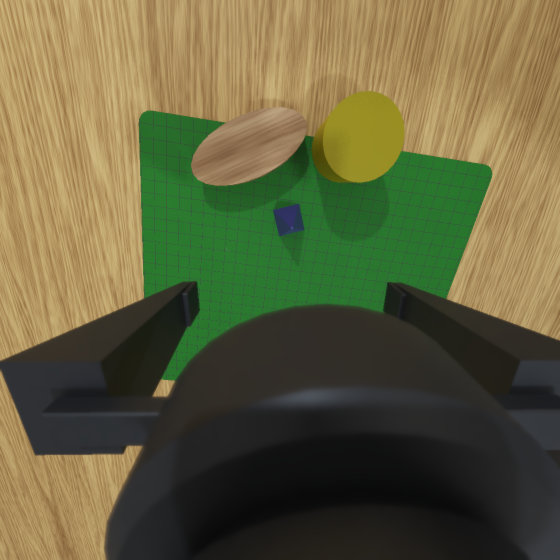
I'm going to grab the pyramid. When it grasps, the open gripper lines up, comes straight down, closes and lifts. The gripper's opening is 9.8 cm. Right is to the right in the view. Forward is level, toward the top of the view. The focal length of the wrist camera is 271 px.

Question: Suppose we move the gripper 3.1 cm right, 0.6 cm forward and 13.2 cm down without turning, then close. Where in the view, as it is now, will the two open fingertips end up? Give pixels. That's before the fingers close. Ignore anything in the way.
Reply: (265, 236) and (365, 237)

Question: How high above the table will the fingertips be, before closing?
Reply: 3.2 cm

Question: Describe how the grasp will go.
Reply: It slips out as the fingers close.
